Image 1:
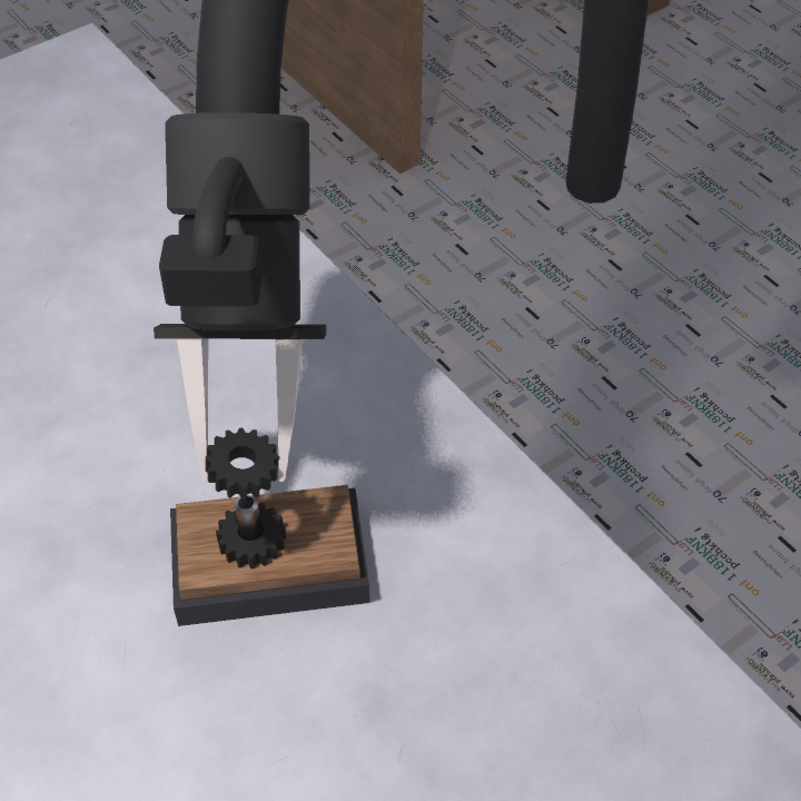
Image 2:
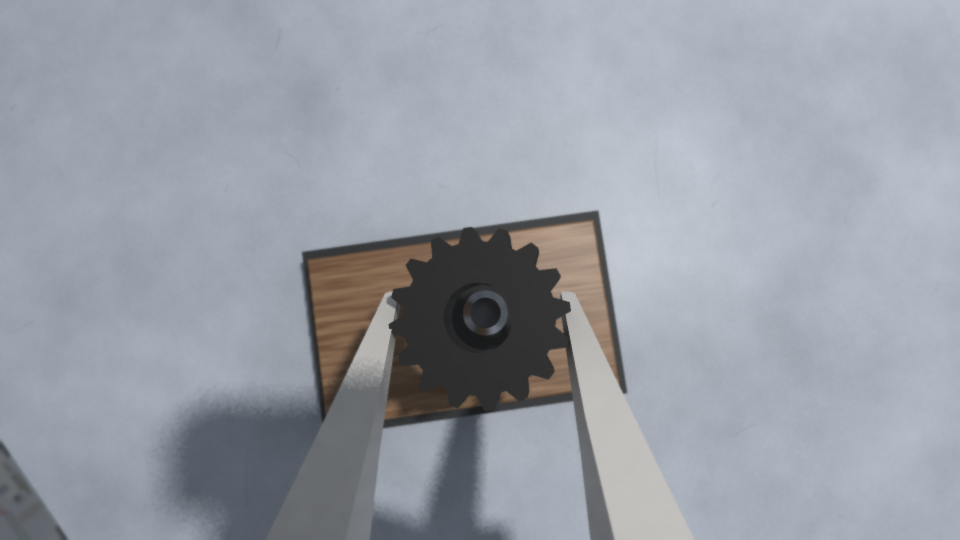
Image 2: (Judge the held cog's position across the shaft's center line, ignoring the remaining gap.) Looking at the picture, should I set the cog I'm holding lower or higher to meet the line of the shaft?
higher
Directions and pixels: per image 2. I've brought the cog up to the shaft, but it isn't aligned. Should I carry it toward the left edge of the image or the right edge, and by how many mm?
The right edge, 0.6 mm
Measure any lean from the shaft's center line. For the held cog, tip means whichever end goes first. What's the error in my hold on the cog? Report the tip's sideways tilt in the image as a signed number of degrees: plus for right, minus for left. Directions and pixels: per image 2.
7°
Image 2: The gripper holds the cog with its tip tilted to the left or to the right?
The tip is tilted to the right.
